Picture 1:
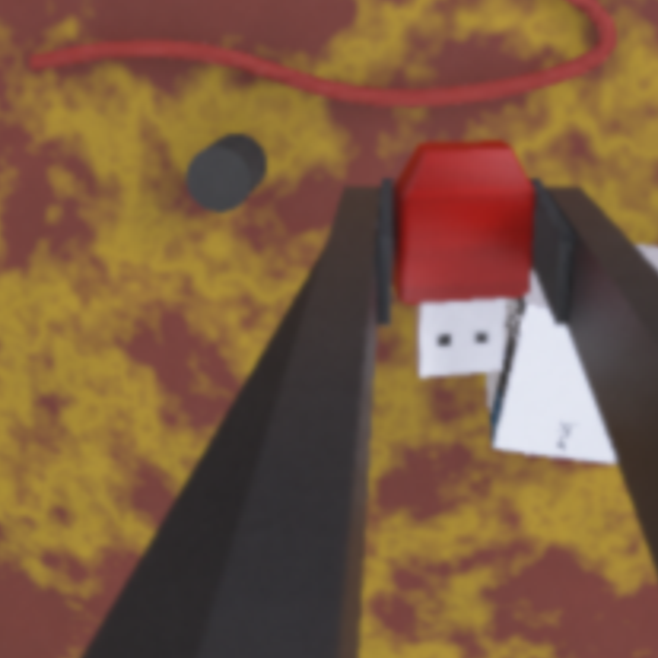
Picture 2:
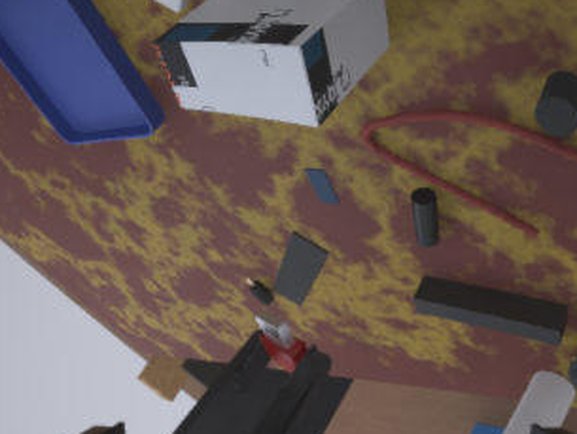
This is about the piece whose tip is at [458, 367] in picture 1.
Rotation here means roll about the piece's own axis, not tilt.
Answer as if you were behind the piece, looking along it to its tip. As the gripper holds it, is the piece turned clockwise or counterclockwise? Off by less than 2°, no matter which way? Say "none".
counterclockwise
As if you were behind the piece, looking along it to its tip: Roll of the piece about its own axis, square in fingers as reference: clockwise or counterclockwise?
counterclockwise
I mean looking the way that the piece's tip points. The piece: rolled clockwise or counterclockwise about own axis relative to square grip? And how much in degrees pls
counterclockwise, 8°
